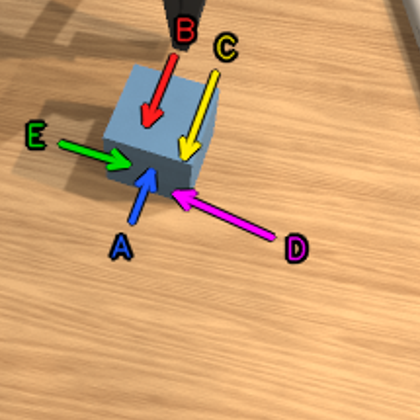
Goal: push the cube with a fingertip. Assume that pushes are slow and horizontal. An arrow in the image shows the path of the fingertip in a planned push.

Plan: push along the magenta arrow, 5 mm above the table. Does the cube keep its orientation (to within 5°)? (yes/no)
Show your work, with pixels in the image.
The push goes from [271, 237] to [176, 194].
In the image, it goes mostly left.
The center of mass is at [161, 135]. Projected to the push's height, it's at [161, 150].
The push's line passes below the center of mass.
Pushing left, below the center of mass, turns it clockwise.
Answer: no
